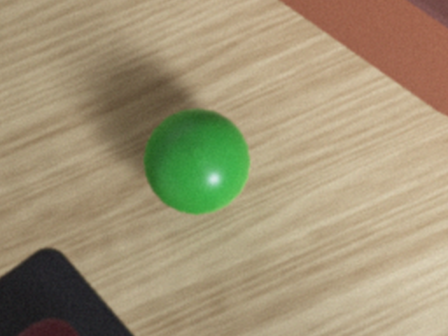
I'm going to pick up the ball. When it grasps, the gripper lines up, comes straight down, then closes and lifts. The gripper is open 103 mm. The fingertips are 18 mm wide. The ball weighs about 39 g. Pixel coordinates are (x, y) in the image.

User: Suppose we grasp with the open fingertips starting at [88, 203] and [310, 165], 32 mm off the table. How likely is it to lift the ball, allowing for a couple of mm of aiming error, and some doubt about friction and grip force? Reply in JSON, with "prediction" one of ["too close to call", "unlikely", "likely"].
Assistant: {"prediction": "too close to call"}
